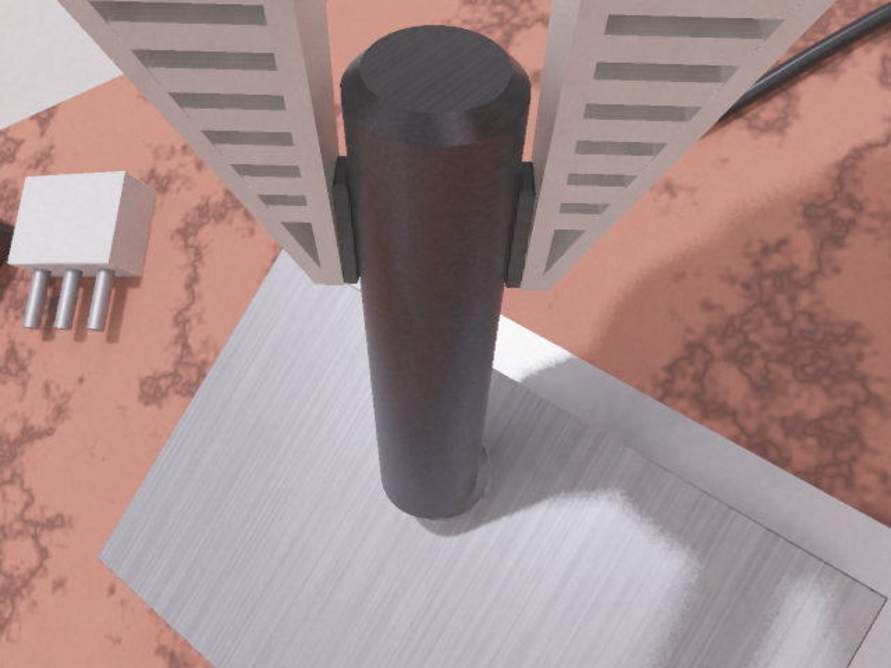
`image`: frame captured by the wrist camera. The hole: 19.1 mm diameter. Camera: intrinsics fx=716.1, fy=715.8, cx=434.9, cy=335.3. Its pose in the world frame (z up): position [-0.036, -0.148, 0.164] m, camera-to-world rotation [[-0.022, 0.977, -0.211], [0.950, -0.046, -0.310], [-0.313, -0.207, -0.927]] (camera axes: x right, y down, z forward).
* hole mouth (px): (441, 468)
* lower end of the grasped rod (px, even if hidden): (428, 477)
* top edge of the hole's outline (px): (446, 420)
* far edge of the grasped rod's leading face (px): (393, 469)
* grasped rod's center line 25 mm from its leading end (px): (430, 409)
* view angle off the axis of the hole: 18°
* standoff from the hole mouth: 7 mm
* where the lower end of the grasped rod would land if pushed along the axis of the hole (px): (439, 478)
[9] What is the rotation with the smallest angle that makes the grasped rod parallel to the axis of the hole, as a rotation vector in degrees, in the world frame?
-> [17, 25, 0]
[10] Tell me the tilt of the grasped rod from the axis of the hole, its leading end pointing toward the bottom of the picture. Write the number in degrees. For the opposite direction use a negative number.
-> 26
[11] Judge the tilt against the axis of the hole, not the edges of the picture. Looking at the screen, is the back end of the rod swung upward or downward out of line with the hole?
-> upward
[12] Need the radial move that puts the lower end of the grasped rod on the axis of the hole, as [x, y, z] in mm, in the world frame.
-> [-1.8, 0.4, 0.0]
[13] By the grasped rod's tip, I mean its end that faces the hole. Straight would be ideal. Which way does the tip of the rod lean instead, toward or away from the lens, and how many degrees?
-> Away from the lens, 17°
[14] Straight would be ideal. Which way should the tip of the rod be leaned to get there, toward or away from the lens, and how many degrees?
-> Toward the lens, 17°
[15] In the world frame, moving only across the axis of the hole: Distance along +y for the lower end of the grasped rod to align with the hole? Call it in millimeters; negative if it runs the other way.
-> 0
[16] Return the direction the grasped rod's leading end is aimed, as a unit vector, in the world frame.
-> [0.41, -0.29, -0.86]
